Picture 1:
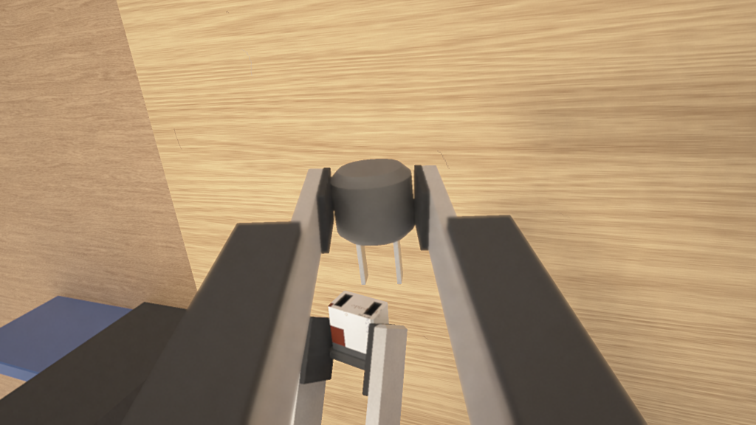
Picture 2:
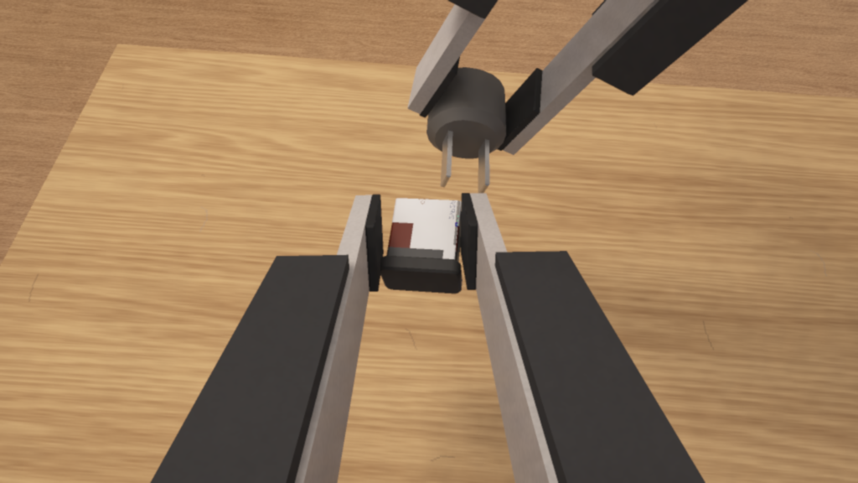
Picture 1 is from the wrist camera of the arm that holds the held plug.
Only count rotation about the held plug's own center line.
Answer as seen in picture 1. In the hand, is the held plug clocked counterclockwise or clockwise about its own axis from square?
Clockwise

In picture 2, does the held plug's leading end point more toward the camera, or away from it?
Toward
